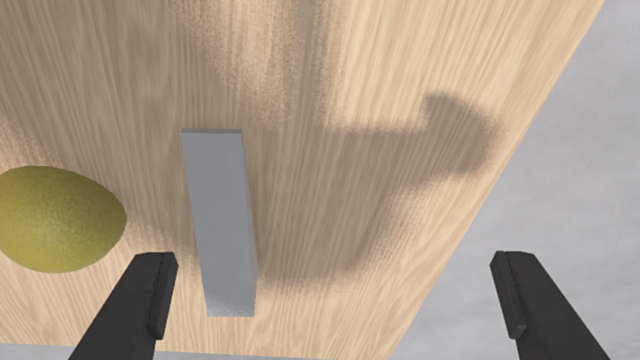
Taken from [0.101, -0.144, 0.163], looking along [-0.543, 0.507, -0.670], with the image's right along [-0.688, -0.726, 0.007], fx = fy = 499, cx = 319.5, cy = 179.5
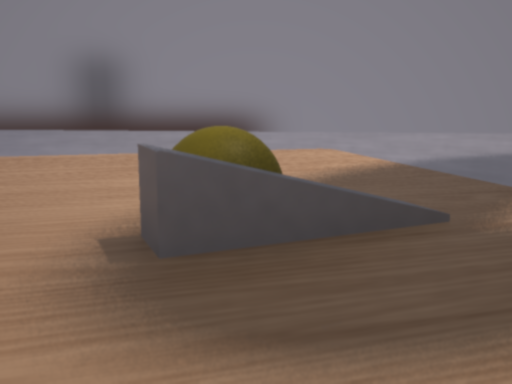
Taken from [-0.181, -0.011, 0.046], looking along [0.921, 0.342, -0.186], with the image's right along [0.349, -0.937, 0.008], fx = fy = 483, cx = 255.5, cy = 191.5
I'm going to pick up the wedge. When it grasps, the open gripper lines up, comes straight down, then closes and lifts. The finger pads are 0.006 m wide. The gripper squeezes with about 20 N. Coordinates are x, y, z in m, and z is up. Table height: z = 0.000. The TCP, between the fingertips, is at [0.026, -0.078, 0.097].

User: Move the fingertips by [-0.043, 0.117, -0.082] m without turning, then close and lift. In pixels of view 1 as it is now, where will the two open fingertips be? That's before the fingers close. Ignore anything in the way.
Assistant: [144, 242] and [290, 242]

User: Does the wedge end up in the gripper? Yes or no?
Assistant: Yes
